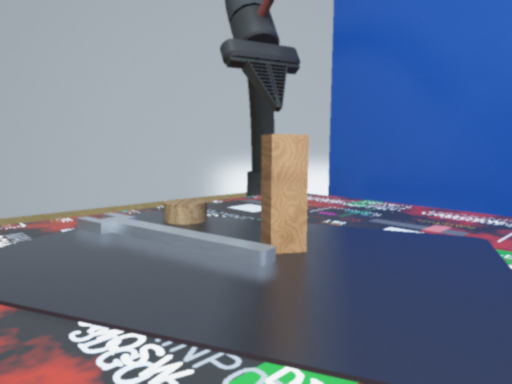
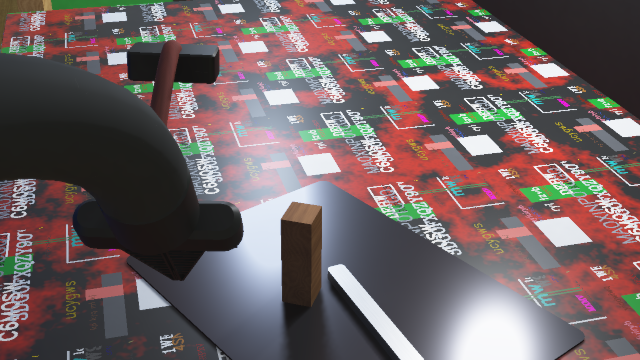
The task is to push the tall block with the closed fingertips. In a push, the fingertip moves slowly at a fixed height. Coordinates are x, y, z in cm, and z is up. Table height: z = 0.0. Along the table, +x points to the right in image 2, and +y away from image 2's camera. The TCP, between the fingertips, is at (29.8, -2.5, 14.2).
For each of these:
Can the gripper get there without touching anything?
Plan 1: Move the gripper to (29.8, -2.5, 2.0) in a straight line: Yes
